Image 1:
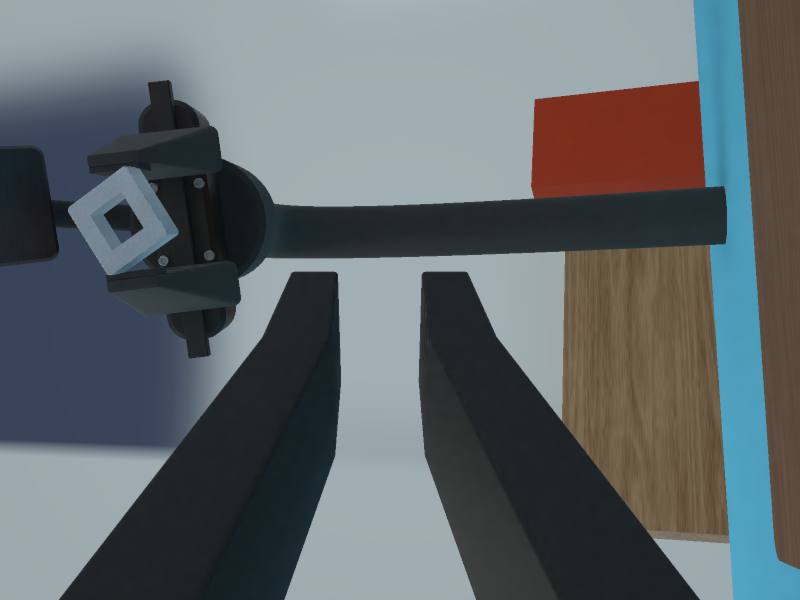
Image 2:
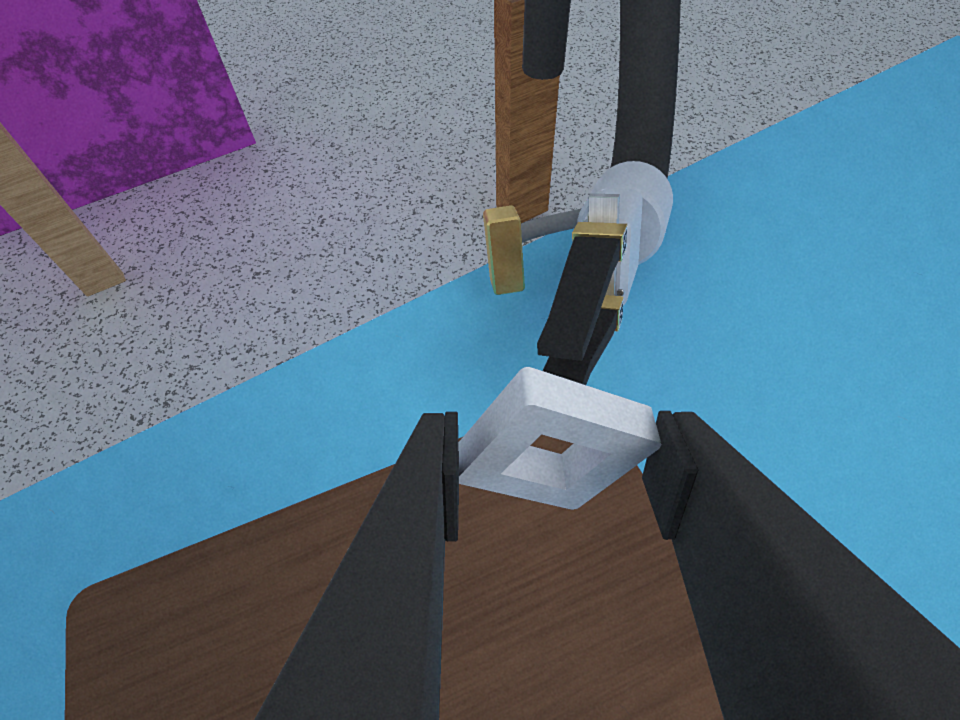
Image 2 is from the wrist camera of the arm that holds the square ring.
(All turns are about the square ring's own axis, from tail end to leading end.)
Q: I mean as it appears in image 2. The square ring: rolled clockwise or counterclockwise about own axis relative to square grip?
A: clockwise
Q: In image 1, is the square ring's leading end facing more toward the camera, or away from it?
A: toward
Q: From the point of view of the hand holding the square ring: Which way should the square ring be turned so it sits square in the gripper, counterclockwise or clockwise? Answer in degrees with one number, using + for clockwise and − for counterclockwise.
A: -26
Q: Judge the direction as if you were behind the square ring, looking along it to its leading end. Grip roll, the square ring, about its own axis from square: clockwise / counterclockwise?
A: clockwise
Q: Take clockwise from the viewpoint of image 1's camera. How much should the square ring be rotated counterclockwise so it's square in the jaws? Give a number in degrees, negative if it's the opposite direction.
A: -26
